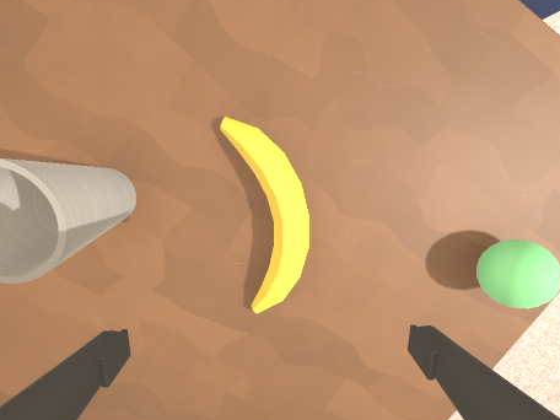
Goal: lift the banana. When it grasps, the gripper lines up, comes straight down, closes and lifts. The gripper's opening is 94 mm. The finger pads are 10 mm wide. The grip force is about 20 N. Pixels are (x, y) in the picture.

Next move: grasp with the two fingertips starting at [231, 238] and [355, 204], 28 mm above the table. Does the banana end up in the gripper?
No.
